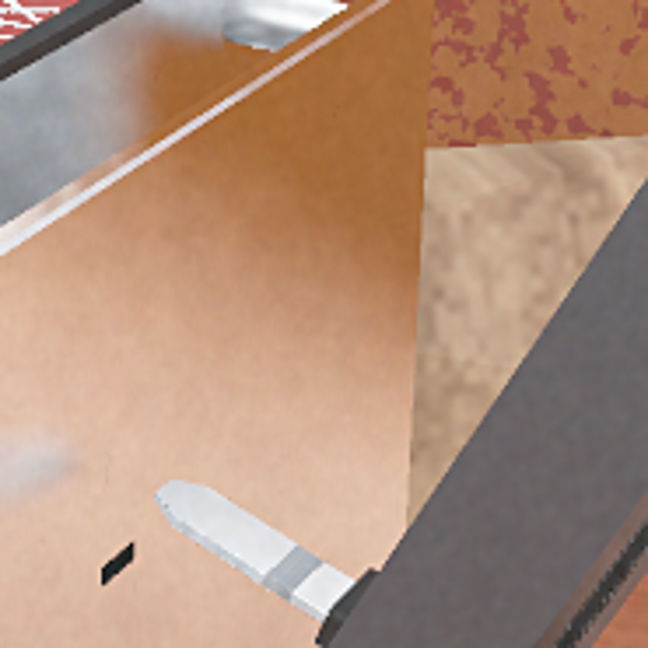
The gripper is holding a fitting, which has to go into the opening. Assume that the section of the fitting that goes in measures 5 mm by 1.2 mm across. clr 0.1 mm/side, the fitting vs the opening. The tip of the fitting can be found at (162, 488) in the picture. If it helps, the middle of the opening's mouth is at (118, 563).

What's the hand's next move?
Swing the fitting's back end 18° toward the top of the picture and 9° to the near side, pivoting on its leading end. Twist it 5° clockwise, as seen from its back end. Shift the fitting 0.62 cm toward the bottom of the picture and 0.39 cm to the far side. Then slide it straight in.
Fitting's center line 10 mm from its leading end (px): (274, 560)
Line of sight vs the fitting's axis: 75°
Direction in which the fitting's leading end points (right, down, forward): [-0.83, -0.54, 0.09]
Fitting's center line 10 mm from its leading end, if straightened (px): (283, 520)
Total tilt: 20°
